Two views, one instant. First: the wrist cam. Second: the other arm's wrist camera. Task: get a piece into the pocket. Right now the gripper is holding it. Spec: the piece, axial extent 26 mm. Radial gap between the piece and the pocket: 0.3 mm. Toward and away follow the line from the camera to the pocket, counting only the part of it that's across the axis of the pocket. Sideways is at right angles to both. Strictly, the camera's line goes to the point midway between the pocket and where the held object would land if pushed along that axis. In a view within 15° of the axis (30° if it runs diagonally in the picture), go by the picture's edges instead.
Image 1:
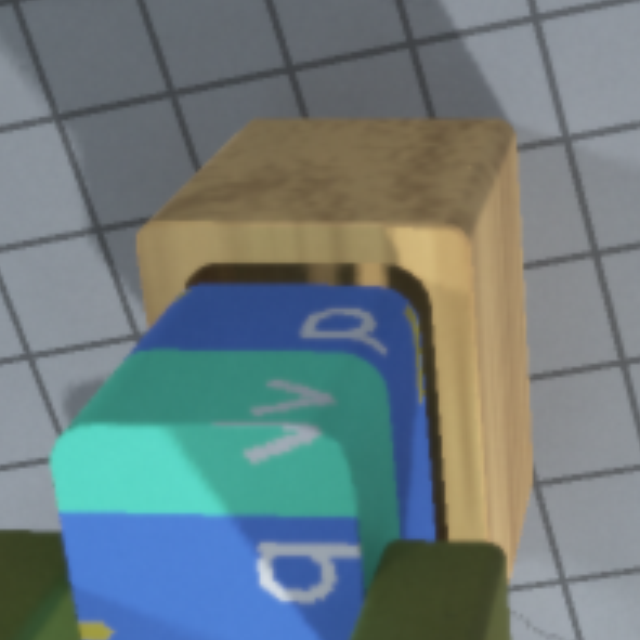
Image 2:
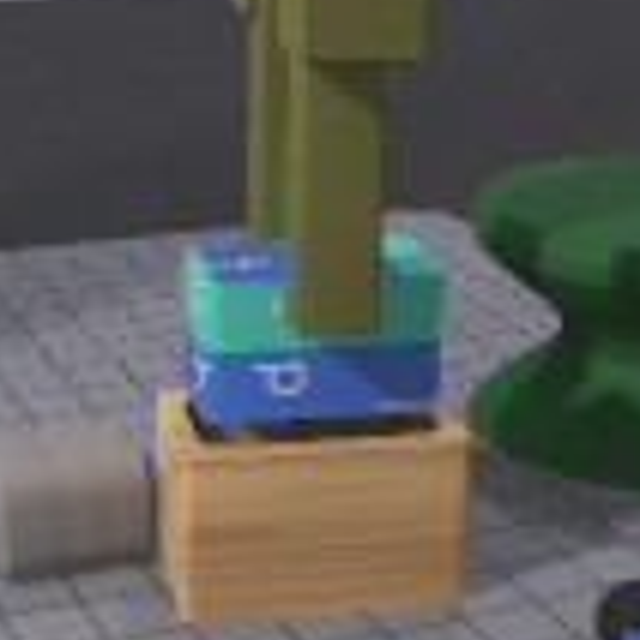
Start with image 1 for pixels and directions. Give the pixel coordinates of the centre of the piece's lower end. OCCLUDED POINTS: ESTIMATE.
(310, 476)
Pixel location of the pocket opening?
(321, 454)
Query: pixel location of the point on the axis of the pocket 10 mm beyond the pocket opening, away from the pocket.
(293, 510)
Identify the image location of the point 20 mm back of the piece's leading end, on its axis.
(247, 604)
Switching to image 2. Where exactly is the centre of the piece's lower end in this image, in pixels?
(310, 393)
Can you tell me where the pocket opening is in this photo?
(309, 414)
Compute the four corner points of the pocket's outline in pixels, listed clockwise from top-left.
(180, 396), (408, 382), (445, 432), (201, 448)
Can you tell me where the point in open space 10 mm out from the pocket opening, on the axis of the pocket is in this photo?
(310, 363)
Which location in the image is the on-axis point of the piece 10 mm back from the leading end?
(310, 342)
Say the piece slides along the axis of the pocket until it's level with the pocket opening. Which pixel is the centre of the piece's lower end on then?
(309, 414)
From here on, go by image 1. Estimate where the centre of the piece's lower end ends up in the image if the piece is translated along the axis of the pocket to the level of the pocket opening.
(321, 454)
